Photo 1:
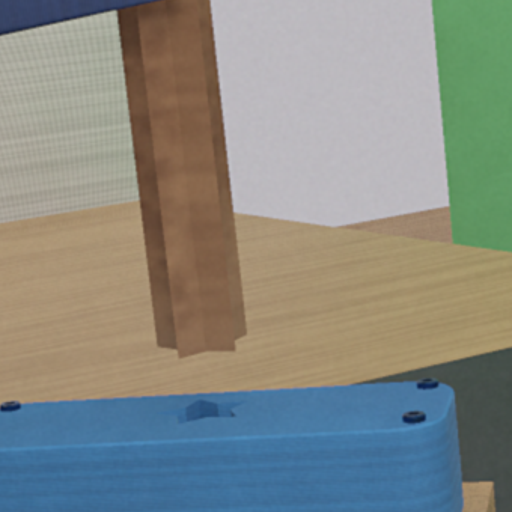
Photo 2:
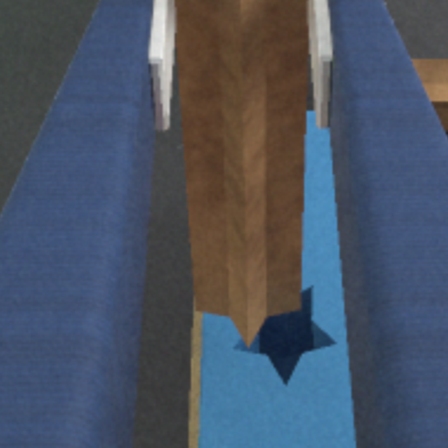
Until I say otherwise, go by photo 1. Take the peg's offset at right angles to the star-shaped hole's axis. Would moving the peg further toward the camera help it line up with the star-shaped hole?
Yes
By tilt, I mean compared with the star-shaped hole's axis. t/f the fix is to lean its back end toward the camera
false
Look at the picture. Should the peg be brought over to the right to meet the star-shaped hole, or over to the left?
left
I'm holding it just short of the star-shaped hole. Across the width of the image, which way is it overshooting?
To the right.
